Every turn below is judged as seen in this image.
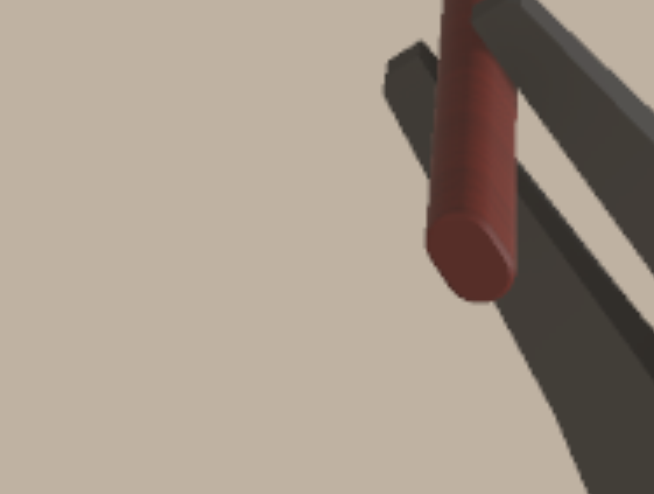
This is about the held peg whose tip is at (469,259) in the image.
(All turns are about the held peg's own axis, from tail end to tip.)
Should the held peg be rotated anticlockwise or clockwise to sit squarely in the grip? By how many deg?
4° anticlockwise

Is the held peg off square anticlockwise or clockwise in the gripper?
Clockwise
